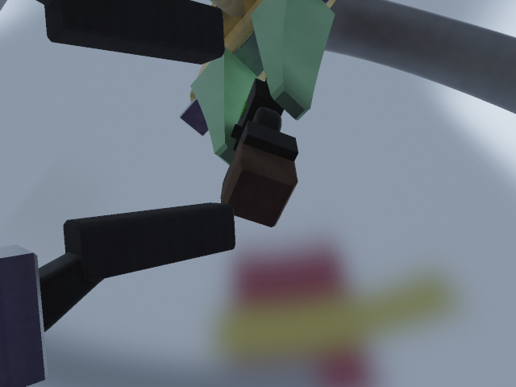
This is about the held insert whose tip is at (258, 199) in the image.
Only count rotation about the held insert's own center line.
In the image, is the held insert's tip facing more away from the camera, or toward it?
Toward

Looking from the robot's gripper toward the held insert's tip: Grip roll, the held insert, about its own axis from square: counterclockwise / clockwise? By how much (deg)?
Clockwise, 21°

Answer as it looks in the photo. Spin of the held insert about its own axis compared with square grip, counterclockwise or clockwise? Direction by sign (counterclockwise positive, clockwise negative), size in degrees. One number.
21
